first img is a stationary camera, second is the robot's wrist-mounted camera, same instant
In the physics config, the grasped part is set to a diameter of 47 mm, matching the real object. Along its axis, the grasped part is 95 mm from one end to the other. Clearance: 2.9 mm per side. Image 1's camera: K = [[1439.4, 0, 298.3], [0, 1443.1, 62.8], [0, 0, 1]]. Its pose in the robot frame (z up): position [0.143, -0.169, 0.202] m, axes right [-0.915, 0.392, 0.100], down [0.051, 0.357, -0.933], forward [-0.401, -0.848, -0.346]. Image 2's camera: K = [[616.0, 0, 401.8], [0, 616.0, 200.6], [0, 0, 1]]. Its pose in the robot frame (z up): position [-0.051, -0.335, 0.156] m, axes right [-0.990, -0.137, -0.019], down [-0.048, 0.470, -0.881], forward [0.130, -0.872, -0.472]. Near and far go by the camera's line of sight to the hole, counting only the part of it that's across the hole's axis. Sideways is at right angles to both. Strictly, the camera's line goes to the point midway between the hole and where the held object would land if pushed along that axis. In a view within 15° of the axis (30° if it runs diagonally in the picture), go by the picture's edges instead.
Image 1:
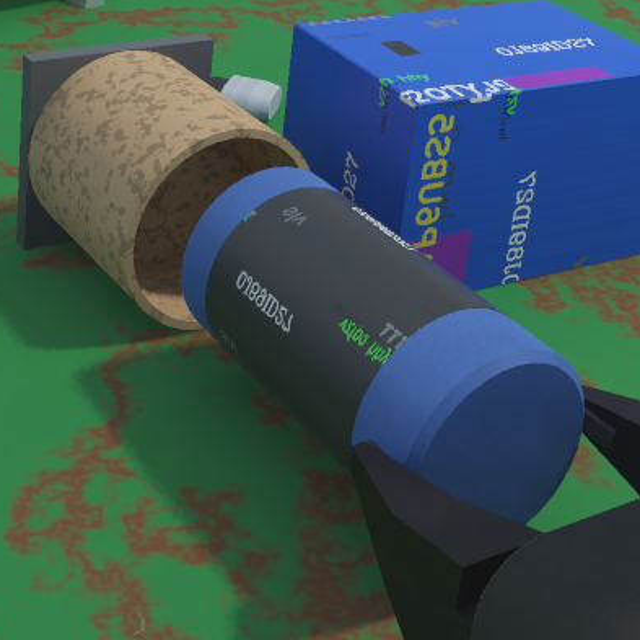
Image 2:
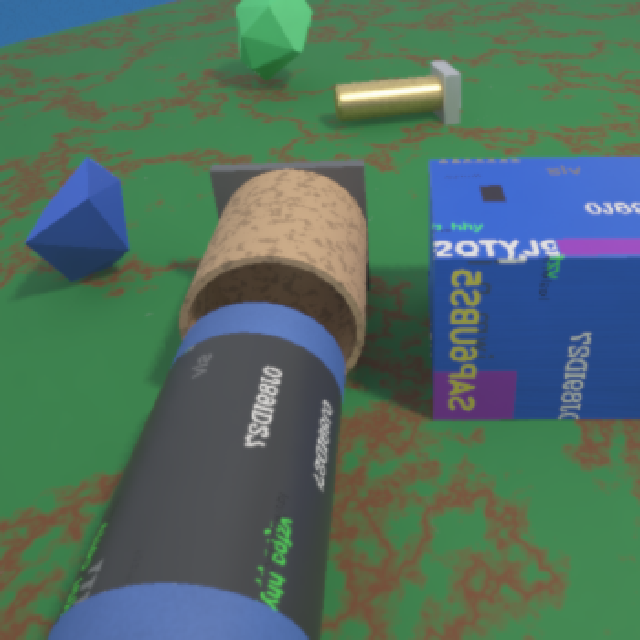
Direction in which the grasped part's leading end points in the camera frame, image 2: [-0.01, -0.46, 0.89]
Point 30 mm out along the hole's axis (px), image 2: (257, 405)
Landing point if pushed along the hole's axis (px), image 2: (272, 325)
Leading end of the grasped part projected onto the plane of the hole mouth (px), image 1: (225, 220)
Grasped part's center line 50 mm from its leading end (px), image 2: (221, 525)

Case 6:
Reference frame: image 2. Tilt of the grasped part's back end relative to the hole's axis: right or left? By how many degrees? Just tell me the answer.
Left, 1 deg
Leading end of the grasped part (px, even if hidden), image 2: (264, 364)
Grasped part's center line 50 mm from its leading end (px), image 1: (373, 347)
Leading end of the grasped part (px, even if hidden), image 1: (260, 250)
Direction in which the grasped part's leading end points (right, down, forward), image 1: [-0.53, -0.34, 0.78]
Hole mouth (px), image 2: (273, 332)
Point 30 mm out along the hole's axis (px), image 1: (285, 283)

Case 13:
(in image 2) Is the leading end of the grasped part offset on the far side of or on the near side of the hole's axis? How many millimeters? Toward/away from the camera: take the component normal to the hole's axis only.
Near side, 2.9 mm
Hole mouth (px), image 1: (223, 231)
